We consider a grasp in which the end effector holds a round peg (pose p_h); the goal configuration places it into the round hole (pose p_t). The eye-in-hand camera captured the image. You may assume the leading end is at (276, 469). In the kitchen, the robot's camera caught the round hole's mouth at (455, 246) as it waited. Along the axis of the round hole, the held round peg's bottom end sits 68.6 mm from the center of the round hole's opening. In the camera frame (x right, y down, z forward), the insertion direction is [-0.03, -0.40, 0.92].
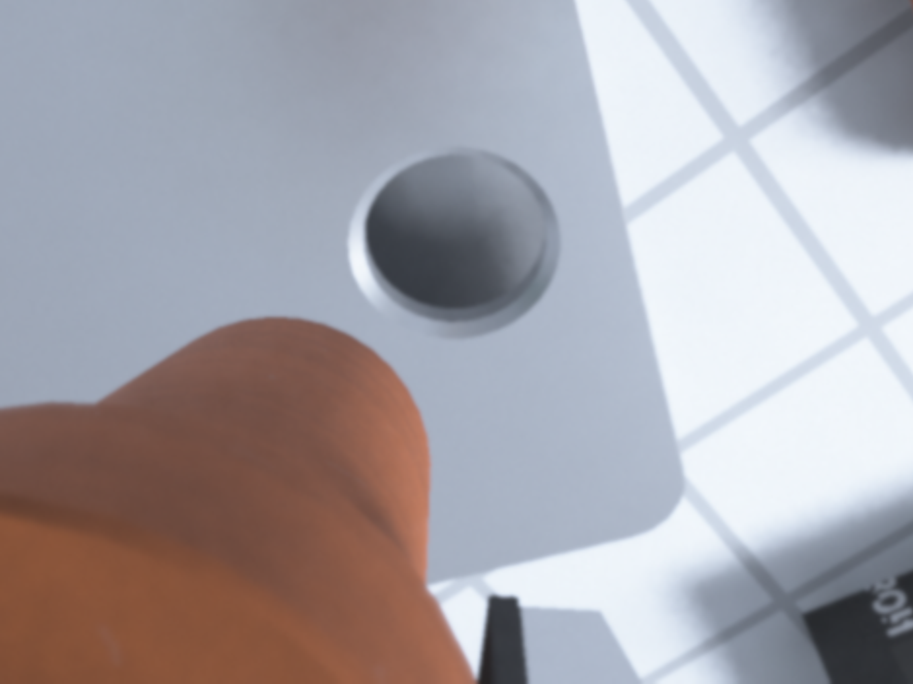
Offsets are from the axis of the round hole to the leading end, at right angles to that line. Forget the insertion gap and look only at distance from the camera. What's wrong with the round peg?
Too close to the camera.

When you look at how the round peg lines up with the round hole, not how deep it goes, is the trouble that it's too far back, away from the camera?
No

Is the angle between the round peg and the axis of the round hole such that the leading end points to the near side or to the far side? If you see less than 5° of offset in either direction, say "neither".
far side

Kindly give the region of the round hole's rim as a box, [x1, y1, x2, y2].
[362, 159, 547, 327]

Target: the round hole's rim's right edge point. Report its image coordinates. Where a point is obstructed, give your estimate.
(546, 254)

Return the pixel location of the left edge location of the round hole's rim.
(361, 238)

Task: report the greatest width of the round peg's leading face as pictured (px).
309 px

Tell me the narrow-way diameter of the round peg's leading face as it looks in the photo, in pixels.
302 px

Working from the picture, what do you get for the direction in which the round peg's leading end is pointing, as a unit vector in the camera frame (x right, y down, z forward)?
[-0.04, -0.03, 1.00]

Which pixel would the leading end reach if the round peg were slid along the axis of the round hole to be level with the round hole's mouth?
(340, 194)

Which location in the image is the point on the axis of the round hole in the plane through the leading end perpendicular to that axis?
(464, 542)
